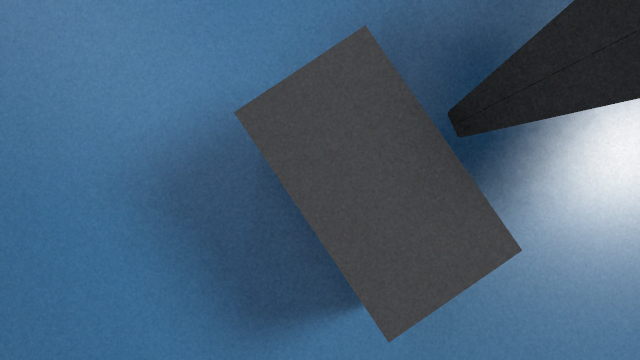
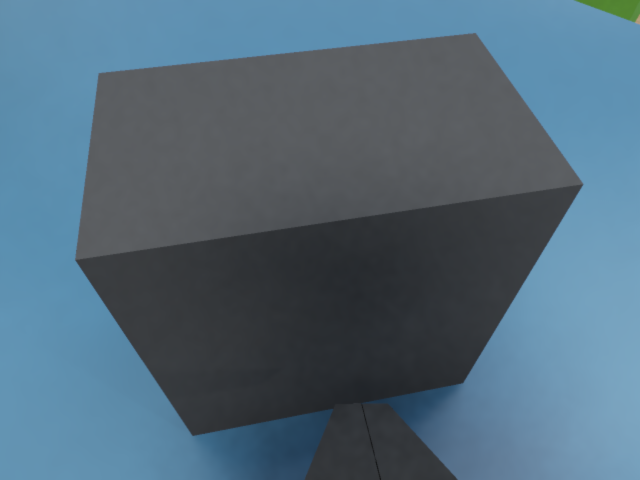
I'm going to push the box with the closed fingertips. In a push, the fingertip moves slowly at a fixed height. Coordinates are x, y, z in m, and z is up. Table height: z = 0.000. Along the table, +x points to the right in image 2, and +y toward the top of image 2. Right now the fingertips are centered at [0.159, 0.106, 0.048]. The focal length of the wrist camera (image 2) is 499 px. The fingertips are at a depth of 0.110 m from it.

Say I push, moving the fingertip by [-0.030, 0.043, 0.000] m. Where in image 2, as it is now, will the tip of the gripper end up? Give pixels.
[242, 255]

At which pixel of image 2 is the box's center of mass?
[316, 258]

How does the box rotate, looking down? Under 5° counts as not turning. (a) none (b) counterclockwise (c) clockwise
c

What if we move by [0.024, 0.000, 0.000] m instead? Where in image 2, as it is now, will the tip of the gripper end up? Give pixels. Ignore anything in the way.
[469, 414]

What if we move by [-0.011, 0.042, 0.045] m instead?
[312, 126]

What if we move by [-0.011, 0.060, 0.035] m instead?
[312, 111]

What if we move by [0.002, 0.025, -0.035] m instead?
[356, 369]

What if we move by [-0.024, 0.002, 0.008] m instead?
[247, 393]

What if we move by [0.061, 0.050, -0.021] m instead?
[541, 277]
